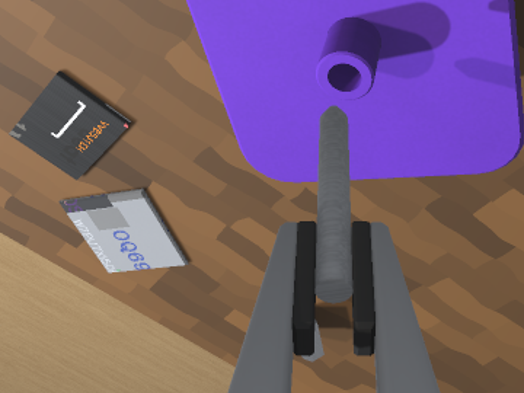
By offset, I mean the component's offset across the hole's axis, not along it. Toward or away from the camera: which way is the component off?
Toward the camera
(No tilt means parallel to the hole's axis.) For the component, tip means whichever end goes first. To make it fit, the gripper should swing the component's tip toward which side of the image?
Right
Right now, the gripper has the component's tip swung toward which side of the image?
Left
